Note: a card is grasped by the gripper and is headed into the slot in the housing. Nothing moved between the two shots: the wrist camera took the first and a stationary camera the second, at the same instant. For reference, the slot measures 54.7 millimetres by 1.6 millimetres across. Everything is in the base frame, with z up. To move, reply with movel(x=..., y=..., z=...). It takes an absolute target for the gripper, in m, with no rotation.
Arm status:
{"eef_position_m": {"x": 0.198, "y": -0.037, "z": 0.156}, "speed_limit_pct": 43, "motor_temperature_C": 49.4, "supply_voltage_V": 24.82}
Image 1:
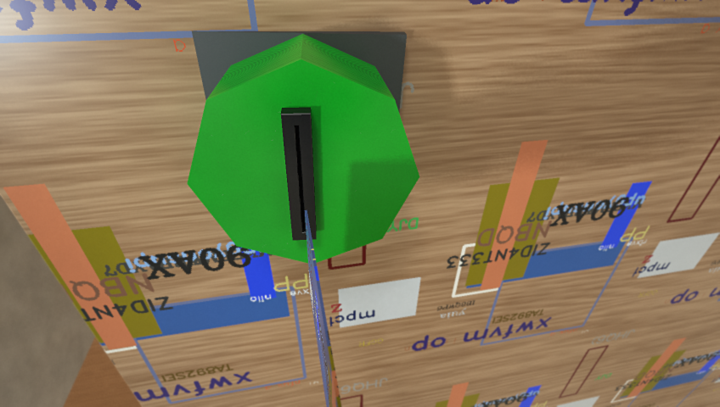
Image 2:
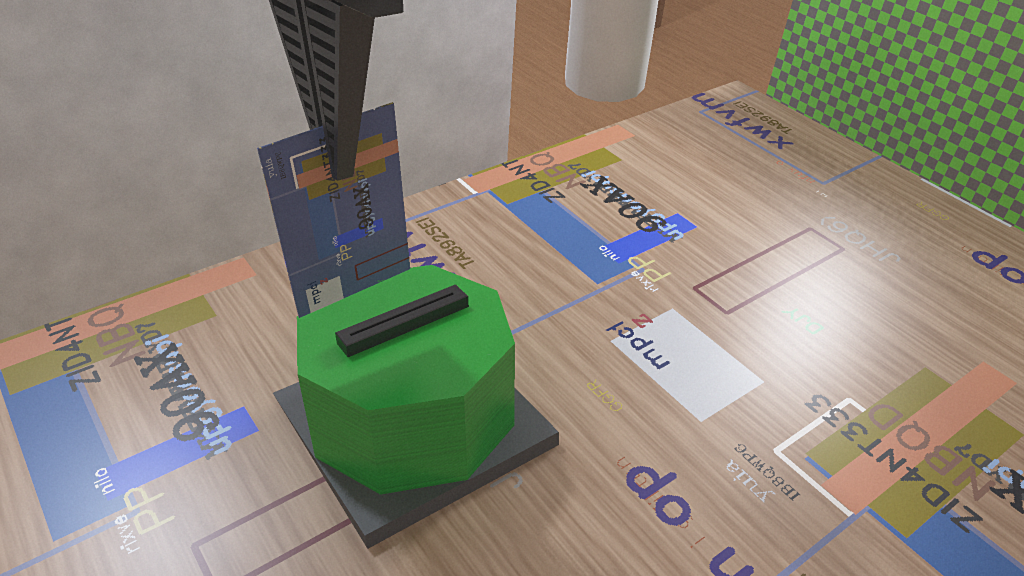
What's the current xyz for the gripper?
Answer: {"x": 0.198, "y": -0.037, "z": 0.156}
